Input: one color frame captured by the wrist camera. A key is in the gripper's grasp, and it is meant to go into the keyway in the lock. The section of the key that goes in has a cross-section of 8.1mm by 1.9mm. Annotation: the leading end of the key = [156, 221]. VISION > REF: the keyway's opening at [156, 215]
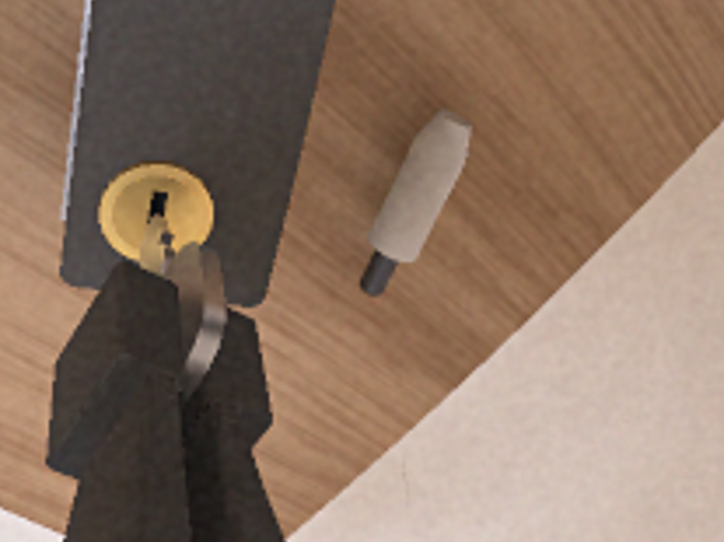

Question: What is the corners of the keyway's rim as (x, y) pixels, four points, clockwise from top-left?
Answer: [152, 190], [168, 192], [160, 239], [144, 237]

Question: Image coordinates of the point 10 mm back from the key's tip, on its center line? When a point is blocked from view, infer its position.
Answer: [158, 253]

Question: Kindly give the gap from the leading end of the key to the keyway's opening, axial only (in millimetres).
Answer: 0 mm

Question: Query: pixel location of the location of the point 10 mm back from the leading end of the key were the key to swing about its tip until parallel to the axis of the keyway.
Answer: [157, 254]

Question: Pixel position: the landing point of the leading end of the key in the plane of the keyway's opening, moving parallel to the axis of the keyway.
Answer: [156, 220]

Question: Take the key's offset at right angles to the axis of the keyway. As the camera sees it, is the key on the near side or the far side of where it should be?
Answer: the far side

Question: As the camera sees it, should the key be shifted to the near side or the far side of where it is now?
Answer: the near side

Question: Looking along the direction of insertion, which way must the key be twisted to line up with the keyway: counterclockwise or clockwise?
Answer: counterclockwise

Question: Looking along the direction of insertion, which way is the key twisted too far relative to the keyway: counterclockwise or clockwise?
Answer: clockwise

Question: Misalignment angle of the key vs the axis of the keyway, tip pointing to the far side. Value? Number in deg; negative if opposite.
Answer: +1
